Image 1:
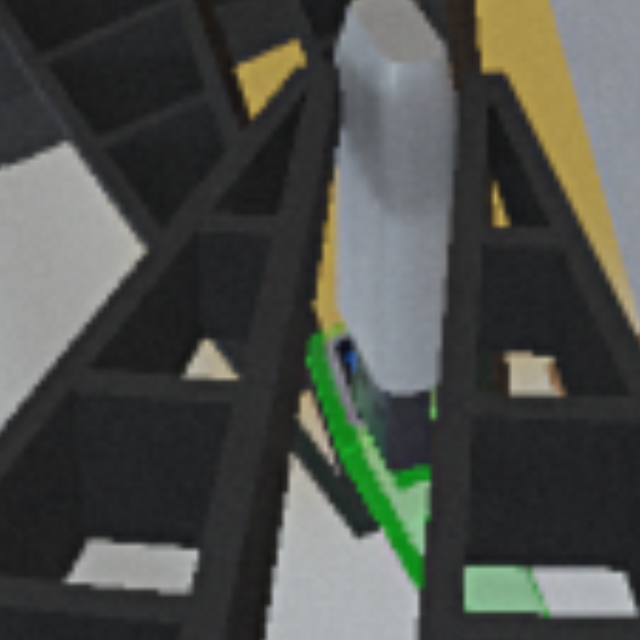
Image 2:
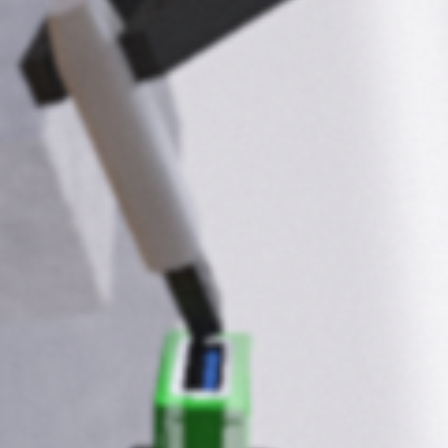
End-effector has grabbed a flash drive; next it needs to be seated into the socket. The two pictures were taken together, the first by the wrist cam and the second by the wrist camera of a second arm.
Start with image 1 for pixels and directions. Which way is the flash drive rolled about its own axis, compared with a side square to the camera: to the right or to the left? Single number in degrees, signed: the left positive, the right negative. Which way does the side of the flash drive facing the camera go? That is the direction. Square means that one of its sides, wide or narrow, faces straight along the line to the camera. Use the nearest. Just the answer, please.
-19

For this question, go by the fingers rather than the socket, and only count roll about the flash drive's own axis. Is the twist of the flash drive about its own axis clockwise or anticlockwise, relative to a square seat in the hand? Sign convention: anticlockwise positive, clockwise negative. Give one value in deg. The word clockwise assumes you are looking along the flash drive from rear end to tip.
22

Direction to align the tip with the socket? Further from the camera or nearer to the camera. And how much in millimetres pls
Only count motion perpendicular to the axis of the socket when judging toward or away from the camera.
further, 11 mm

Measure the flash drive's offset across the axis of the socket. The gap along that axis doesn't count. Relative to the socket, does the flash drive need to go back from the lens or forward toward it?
Back from the lens, 11 mm.

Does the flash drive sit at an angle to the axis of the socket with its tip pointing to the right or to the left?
left

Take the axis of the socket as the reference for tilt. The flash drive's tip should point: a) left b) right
b

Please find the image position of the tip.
(392,432)

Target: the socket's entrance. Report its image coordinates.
(368,372)

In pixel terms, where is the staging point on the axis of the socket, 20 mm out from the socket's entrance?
(298,239)

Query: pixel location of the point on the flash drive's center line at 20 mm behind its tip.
(393,275)

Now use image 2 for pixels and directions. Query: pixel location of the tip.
(207,319)

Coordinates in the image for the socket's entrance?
(204,366)

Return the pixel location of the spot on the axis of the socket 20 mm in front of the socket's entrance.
(204,223)

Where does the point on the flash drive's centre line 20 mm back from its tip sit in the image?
(153,190)

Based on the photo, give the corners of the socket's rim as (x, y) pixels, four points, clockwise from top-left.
(187,341), (227,342), (222,393), (180,391)

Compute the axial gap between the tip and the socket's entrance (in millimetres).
1 mm

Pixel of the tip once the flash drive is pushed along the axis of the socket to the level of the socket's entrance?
(207,325)

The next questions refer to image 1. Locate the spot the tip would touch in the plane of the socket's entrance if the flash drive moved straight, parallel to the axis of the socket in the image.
(395,438)
